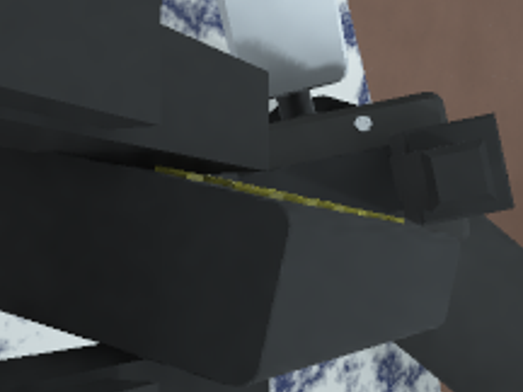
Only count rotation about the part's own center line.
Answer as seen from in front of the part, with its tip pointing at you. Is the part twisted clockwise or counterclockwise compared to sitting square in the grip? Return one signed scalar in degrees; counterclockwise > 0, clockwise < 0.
13
